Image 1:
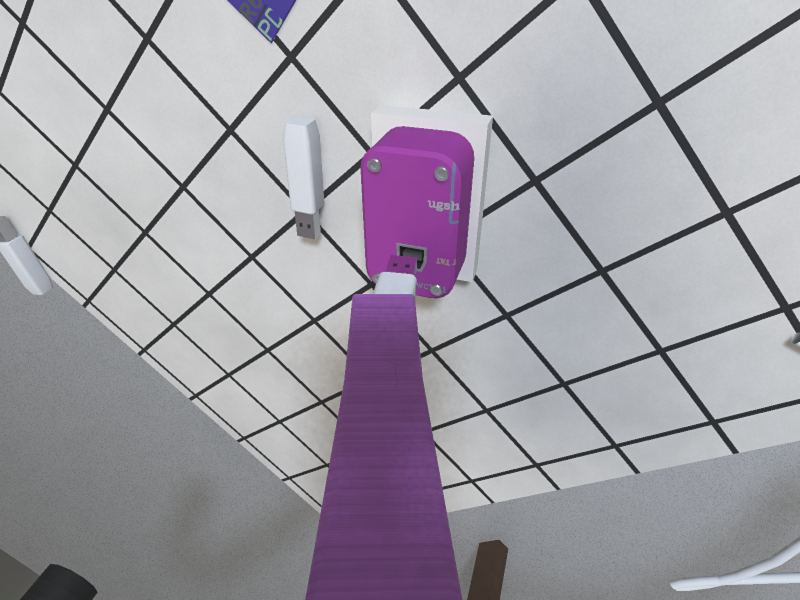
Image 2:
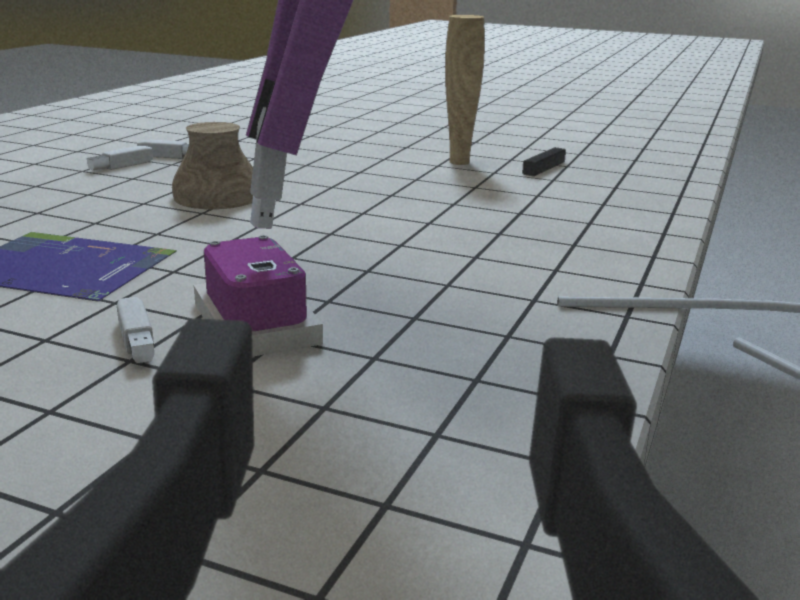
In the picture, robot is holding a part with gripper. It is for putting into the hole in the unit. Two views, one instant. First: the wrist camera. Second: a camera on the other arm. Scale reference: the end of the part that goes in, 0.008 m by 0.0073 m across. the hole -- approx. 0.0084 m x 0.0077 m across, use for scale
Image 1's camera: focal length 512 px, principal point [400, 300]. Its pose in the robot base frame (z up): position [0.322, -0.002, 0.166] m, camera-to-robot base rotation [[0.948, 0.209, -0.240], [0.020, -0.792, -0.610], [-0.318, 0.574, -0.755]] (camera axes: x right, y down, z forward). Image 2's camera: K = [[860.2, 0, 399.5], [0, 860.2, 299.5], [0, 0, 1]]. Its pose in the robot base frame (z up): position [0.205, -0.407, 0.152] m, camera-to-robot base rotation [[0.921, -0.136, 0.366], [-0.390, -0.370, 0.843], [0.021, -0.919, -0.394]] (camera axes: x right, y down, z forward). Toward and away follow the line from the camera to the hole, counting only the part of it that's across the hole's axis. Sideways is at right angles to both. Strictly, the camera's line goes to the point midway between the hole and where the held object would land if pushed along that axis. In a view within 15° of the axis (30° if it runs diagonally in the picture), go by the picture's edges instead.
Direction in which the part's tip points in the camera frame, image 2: [-0.16, 0.94, 0.29]
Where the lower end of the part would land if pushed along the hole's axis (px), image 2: [263, 260]
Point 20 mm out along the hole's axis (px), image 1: [391, 291]
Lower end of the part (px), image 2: [262, 226]
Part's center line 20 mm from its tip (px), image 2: [268, 176]
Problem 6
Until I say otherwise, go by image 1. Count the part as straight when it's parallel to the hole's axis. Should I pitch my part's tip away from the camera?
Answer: No.
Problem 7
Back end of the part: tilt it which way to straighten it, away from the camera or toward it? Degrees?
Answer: Away from the camera, 6.3°
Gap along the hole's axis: 14.4 mm
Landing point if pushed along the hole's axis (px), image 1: [417, 242]
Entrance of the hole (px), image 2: [263, 266]
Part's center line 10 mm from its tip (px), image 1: [398, 284]
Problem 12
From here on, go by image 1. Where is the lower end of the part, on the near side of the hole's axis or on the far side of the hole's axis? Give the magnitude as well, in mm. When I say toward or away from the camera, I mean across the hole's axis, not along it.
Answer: Near side, 6.4 mm
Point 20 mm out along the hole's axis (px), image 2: [260, 217]
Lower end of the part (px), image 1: [403, 266]
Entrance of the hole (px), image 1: [411, 257]
